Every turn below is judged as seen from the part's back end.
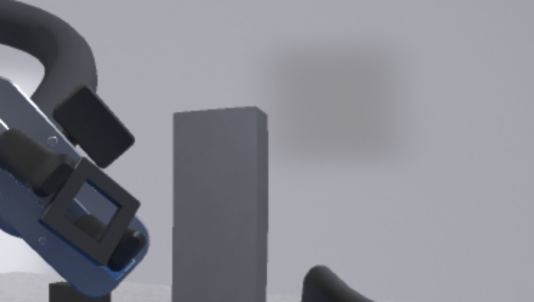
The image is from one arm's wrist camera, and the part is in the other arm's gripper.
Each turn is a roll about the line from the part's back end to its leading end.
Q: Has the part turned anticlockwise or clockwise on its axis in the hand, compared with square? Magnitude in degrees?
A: 7 degrees clockwise
